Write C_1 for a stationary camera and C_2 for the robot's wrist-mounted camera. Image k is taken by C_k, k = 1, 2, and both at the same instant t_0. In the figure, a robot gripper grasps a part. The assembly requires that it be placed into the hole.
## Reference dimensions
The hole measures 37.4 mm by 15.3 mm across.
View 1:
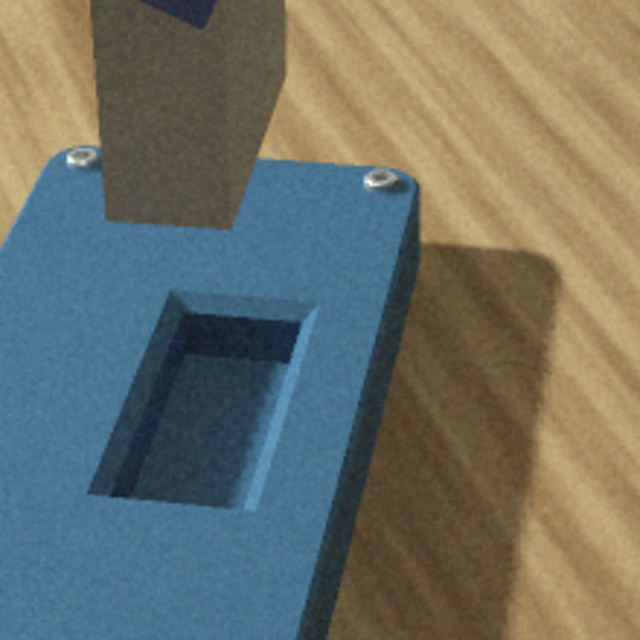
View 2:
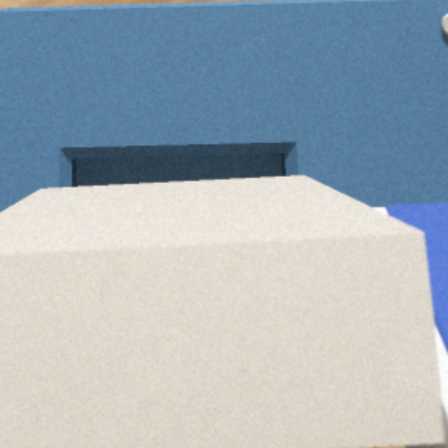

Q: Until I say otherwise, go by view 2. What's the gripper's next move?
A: It's lined up and straight, so push it straight in.
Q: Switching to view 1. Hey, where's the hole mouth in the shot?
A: (210, 392)
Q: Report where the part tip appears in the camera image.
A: (201, 143)
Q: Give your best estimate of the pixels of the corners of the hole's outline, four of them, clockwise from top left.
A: (182, 299), (302, 309), (242, 498), (107, 485)
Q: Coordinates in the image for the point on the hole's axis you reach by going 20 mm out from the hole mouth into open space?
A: (202, 250)
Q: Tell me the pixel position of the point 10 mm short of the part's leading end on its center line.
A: (197, 60)
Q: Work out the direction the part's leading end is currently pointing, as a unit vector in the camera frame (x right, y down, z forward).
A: [0.02, 0.83, 0.55]
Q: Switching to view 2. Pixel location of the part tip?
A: (175, 234)
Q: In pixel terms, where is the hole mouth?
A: (178, 203)
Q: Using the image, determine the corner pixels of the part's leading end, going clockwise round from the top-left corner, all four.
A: (40, 188), (304, 175), (313, 281), (42, 295)
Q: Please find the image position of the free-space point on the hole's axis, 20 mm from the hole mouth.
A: (176, 217)
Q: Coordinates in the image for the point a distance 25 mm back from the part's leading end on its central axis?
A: (176, 269)
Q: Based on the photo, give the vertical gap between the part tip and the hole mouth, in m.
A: 0.0339
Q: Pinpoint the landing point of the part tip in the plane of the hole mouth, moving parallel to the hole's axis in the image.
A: (179, 207)
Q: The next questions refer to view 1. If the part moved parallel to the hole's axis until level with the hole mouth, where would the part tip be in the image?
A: (215, 392)
